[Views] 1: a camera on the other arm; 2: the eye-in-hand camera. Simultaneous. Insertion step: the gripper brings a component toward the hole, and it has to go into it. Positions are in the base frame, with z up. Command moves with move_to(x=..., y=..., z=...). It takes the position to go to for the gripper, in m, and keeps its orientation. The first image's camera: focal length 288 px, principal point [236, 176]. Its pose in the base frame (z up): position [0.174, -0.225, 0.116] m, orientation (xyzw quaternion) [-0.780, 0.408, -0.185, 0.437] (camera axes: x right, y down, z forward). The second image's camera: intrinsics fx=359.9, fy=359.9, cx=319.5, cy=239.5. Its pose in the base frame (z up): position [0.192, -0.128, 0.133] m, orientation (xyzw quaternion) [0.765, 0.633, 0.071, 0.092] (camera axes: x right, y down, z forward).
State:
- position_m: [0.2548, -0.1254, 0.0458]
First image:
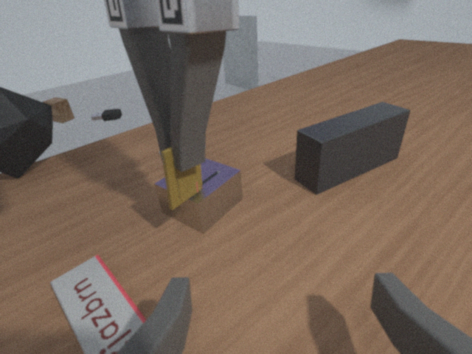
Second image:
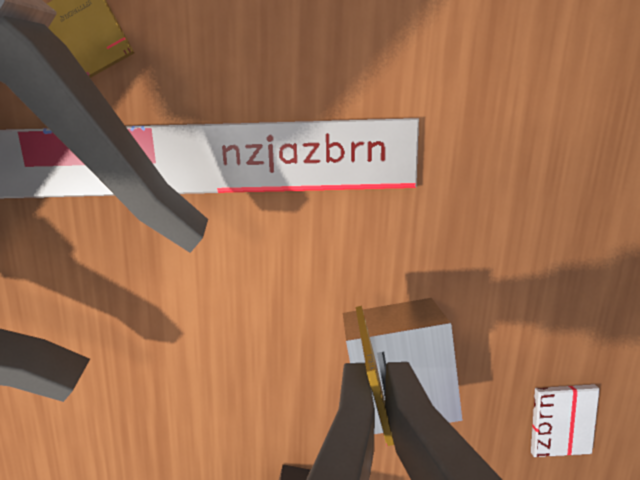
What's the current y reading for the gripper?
-0.1254 m
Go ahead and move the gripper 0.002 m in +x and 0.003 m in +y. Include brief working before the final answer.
Now at [0.2548, -0.1254, 0.0458]
Move by [0.0020, 0.0030, 0.0000]
x: 0.2548 + 0.0020 = 0.2568
y: -0.1254 + 0.0030 = -0.1224
z: 0.0458 + 0.0000 = 0.0458
Answer: move_to(x=0.2568, y=-0.1224, z=0.0458)
